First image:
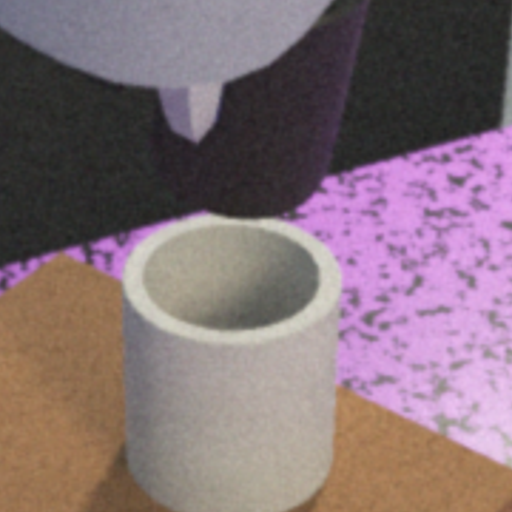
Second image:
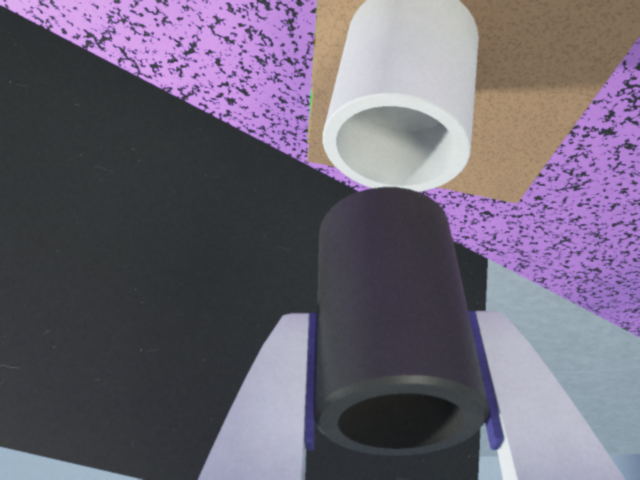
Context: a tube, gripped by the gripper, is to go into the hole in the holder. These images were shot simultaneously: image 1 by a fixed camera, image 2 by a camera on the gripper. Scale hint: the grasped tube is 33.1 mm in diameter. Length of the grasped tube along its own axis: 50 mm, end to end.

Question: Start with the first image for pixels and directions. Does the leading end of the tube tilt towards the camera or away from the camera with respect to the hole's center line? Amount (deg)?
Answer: 16° away

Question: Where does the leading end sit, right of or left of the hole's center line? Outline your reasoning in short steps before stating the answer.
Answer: Leading end at (239, 149), hole at (231, 275)
Gap along the axis ≈ 30.1 mm
Pushed straight in, it lands at (237, 281)
Its miss has a component of 6.3 px right
Scale that way ≈ 5.23 px/mm
Offset = 6.3 / 5.23 = 1.2 mm
Final answer: Right

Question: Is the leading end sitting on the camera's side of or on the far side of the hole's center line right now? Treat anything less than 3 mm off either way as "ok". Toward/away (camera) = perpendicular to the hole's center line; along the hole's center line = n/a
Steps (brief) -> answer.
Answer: The first image: leading end at (239, 149), hole at (231, 275)
The second image: leading end at (383, 236), hole at (394, 149)
Let g be the gap along the axis, d the offset away from the first image's camera, and s the offset to the right in the first image
s ≈ 1.2 mm
In the first image it looks 23.1 mm out along the axis: 0.8 g + 0.6 d = 23.1
In the second image it looks 0.8 mm across the axis (right is positive): -0.85 d - 0.53 s = 0.8
Solving: g = 30.1 mm, d = -1.7 mm
Final answer: ok

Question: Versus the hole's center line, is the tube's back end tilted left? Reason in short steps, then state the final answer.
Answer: Leading end at (239, 149)
20 mm back along its center line: (253, 74)
If it were straight, that would be at (240, 54)
The difference has a component of 12.9 px right
At about 5.7 px/mm, that's 12.9 / 5.7 = 2.3 mm
Its back end leans asin(2.3 / 20) = 7° that way, so its leading end points left
Final answer: No
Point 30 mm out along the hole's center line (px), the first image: (232, 144)
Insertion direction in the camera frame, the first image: [0.02, 0.79, 0.61]
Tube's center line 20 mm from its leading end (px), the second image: (389, 298)
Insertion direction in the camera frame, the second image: [0.19, -0.86, 0.48]
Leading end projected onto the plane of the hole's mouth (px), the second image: (398, 145)

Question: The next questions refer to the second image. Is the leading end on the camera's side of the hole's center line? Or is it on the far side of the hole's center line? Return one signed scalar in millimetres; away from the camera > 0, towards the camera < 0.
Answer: -1.9

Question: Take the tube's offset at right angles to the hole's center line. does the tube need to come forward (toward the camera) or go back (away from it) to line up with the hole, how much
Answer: back, 1.9 mm

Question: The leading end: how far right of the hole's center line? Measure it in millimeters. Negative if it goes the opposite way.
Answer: 0.8

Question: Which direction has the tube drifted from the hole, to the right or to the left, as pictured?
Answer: It has drifted to the right.
